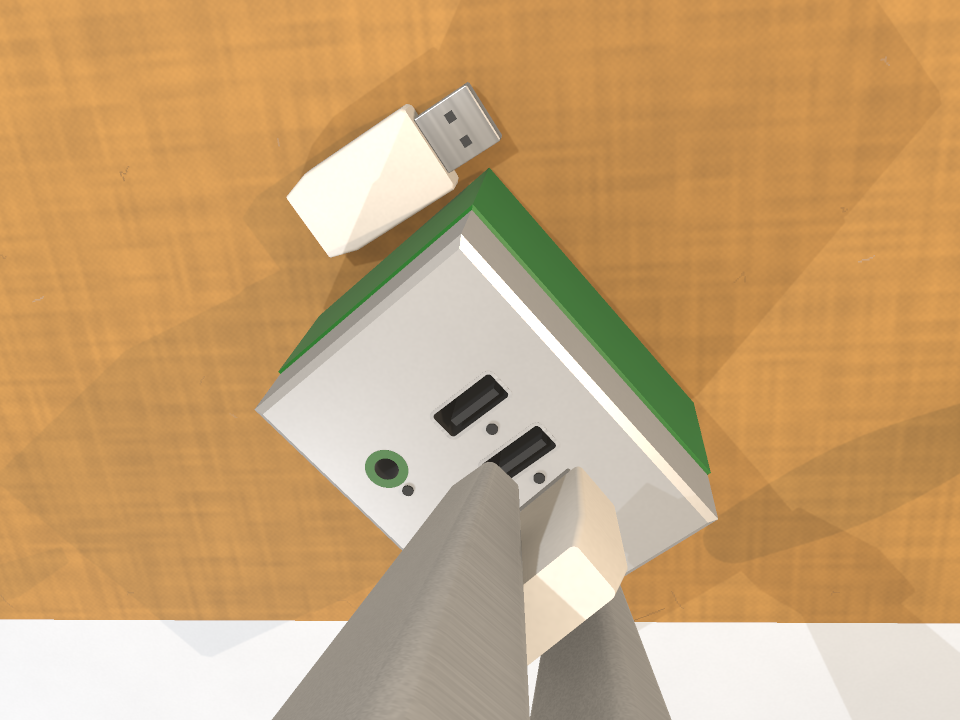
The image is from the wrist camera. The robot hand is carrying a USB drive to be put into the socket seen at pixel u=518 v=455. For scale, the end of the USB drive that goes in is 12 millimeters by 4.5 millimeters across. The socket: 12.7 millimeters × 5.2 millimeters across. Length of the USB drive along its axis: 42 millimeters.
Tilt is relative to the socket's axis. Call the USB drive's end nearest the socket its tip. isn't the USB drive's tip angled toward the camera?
no
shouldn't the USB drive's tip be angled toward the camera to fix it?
yes
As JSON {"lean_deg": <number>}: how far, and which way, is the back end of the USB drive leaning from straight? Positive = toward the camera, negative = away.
{"lean_deg": 19.6}
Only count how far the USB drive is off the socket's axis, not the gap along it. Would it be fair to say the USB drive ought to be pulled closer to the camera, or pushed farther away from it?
pushed
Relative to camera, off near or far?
Near
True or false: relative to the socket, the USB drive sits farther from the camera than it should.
False
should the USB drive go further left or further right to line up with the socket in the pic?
further left
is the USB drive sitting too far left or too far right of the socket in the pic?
too far right
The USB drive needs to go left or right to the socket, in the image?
Left
